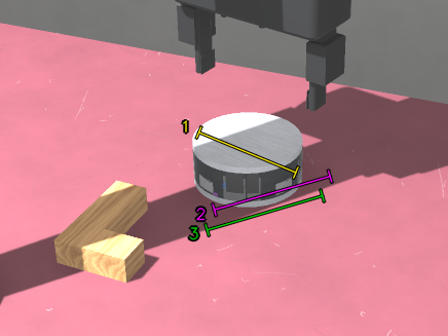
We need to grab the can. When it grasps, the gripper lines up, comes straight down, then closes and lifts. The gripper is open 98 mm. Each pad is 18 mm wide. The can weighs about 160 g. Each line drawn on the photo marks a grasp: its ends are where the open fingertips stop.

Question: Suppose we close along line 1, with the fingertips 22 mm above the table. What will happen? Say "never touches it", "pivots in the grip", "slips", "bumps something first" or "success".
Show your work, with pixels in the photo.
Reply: Open fingertips: (198, 132) and (295, 172)
Way in: clear.
The fingers overlap it by 13 mm from their tips.
Width at the pads: 84 mm
Once gripped, the pads press on it head-on.
Weight: about 160 g
Center of mass: (247, 158), 1 mm horizontally from the middle of where it's gripped
The pads can hold that.
Answer: success
